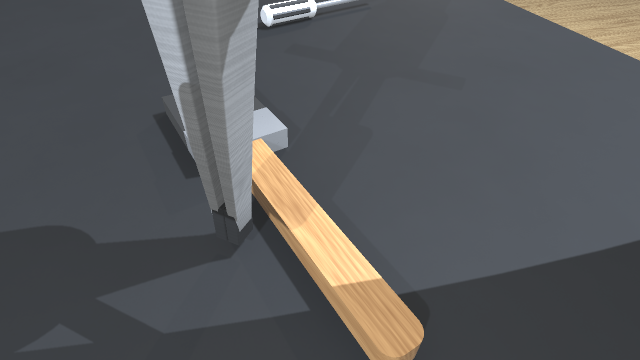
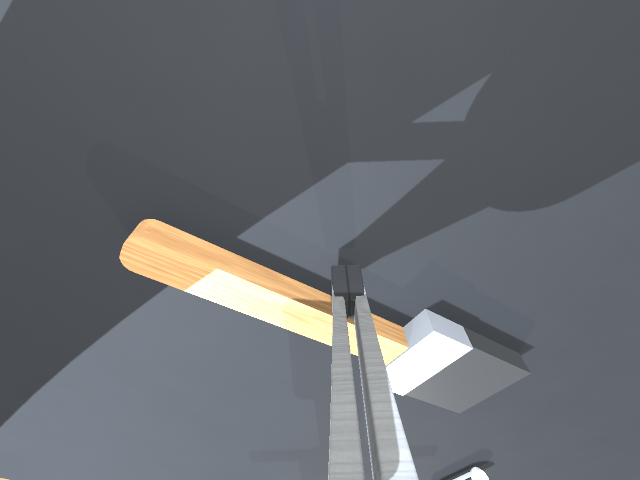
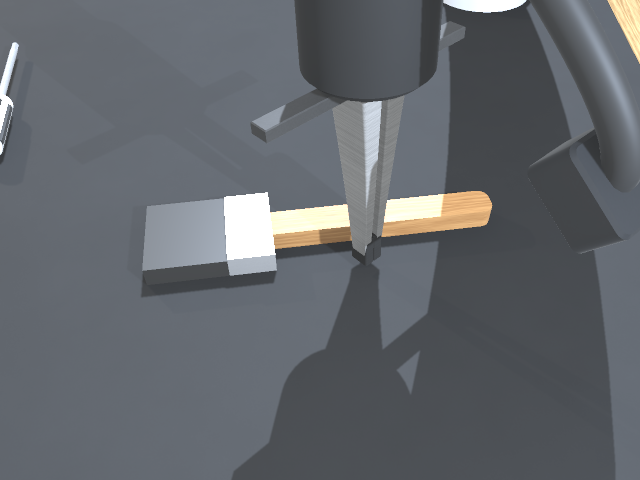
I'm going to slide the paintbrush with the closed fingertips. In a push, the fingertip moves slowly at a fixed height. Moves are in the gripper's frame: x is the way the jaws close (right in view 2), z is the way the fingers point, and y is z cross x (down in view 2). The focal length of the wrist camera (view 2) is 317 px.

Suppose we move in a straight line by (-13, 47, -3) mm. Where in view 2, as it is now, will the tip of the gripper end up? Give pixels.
(318, 344)

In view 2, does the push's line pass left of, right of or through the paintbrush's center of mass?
Left of it

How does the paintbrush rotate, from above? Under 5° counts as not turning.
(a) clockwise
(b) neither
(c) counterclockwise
c
